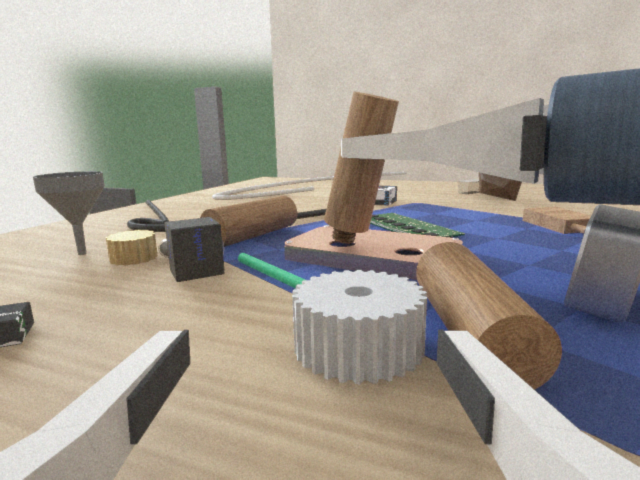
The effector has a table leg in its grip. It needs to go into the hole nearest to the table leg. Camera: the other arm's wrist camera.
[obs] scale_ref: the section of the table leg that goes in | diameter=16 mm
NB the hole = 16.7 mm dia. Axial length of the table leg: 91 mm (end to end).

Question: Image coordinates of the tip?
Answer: (342, 238)

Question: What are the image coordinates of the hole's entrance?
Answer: (342, 243)

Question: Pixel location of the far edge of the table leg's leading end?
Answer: (343, 235)

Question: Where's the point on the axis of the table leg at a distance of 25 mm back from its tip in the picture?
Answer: (351, 203)

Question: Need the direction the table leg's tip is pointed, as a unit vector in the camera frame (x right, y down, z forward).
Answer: [-0.19, 0.91, 0.37]

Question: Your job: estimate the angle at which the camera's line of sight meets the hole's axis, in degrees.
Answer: 75

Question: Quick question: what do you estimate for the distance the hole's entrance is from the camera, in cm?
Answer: 28.1 cm

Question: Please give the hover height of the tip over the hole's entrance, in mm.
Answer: 2.0

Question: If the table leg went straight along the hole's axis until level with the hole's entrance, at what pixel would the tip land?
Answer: (343, 241)

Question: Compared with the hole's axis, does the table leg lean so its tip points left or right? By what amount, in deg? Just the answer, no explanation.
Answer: 13 degrees left

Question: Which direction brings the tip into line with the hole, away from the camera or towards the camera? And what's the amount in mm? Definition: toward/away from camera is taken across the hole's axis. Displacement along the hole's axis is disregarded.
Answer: Can't tell exactly from this view: probably between 12.0 mm towards and 1.0 mm towards. A closer look or another angle would help.

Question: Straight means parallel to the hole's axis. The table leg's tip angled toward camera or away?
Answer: away

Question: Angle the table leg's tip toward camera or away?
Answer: toward
